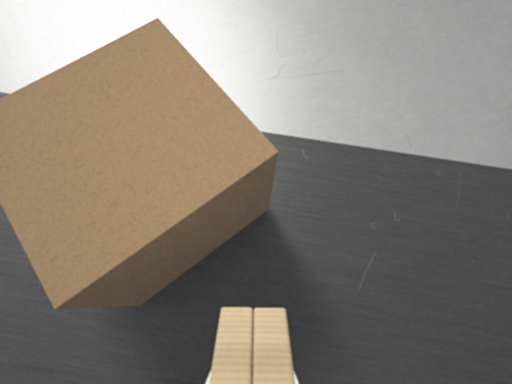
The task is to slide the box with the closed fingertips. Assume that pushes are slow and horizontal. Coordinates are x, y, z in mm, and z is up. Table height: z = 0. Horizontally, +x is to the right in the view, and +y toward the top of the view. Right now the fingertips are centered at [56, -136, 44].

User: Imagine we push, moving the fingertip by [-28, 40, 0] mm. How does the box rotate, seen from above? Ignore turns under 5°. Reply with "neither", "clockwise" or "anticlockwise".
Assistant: neither
